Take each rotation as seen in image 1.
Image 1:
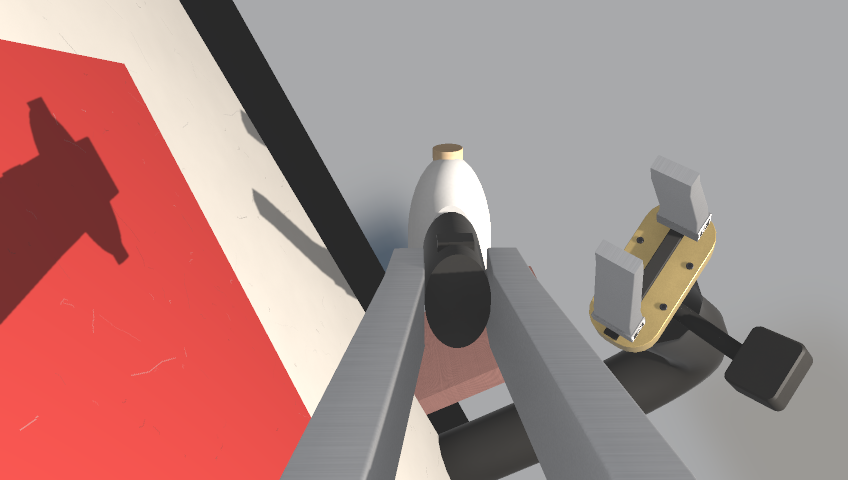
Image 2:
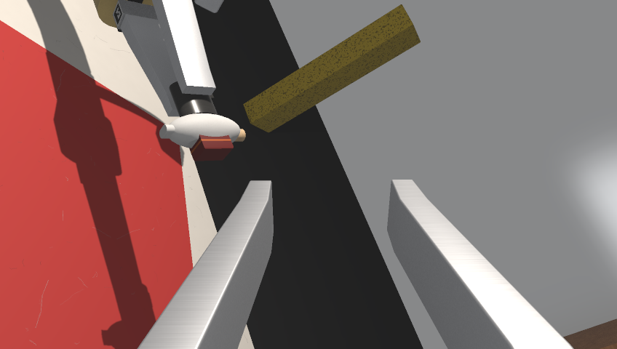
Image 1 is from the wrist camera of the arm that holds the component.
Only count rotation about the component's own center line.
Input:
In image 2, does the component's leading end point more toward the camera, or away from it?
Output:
Toward
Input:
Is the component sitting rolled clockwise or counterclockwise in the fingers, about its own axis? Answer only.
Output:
Counterclockwise
